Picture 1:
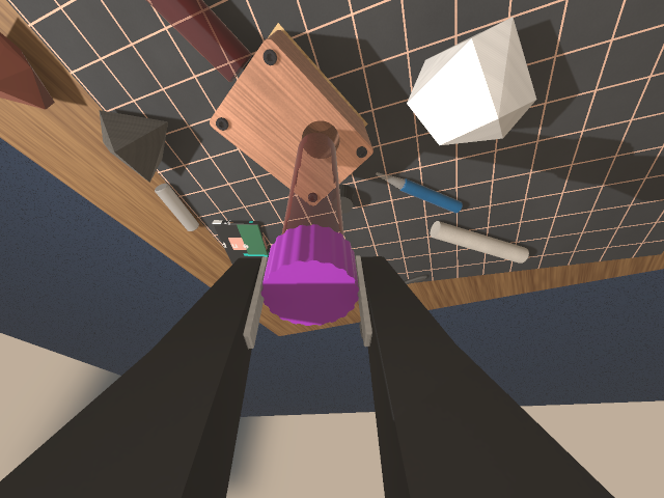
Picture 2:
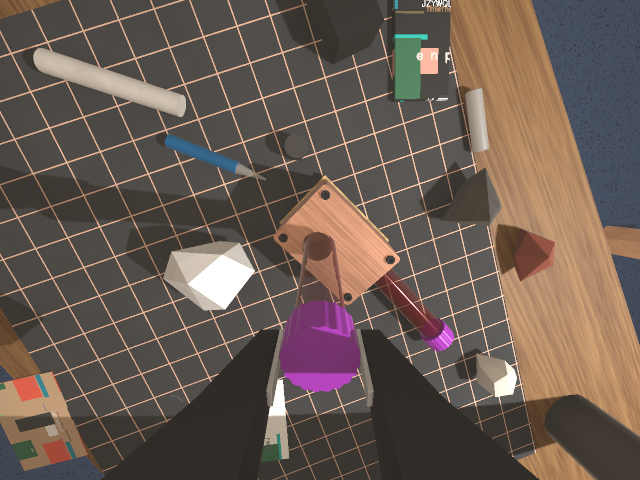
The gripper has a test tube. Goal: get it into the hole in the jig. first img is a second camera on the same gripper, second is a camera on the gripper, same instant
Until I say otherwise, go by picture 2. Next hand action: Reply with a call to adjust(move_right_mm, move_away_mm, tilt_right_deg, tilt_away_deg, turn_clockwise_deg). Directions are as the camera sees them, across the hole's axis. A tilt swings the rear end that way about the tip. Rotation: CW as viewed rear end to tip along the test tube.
adjust(-2.0, 2.6, -1, -2, 0)
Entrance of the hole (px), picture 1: (320, 140)
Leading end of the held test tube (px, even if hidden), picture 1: (316, 151)
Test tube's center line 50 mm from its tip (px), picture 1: (314, 199)
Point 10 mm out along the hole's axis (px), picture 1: (320, 148)
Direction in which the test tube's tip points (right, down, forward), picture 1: [-0.02, -0.64, 0.77]
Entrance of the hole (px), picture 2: (317, 246)
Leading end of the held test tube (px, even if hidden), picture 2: (320, 247)
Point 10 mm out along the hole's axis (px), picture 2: (316, 251)
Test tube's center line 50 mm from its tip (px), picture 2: (320, 283)
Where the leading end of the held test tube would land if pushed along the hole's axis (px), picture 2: (320, 243)
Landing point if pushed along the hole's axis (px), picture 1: (316, 145)

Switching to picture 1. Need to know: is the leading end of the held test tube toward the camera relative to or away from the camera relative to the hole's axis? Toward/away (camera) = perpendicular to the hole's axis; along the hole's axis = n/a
Away

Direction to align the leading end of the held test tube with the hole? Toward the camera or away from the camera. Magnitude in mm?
Toward, 3 mm
